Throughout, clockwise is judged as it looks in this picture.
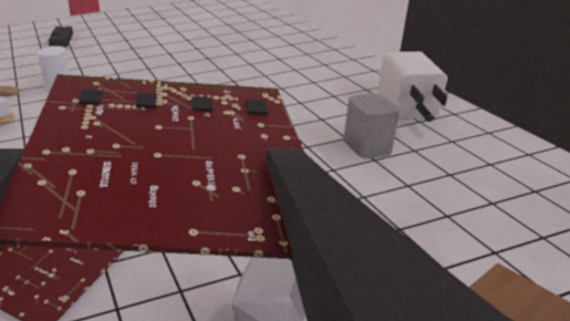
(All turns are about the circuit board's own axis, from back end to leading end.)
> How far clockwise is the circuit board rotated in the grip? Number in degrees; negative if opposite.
+4
